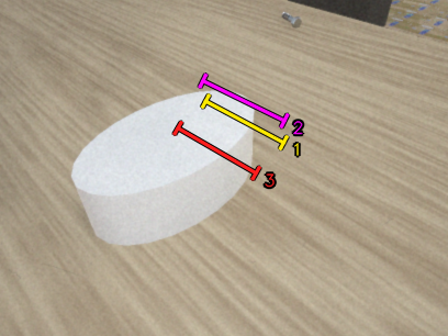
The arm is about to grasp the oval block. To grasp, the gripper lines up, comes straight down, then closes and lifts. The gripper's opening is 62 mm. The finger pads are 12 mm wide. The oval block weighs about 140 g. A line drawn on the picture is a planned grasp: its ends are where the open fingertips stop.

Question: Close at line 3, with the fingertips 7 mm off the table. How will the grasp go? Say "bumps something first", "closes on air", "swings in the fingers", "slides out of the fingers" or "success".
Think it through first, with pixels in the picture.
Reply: Open fingertips: (177, 128) and (256, 173)
Way in: clear.
The fingers overlap it by 25 mm from their tips.
Width at the pads: 52 mm
Once gripped, the pads press on it about 15° from head-on.
Weight: about 140 g
Center of mass: (175, 160), 28 mm horizontally from the middle of where it's gripped
The pads can hold that.
Answer: success
